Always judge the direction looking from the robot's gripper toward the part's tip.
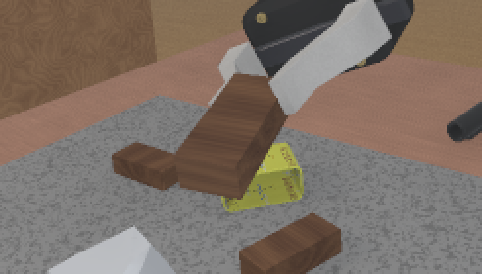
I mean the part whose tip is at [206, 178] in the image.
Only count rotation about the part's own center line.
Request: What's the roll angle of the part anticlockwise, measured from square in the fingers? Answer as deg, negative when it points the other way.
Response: 26
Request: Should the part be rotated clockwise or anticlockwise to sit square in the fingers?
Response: Clockwise
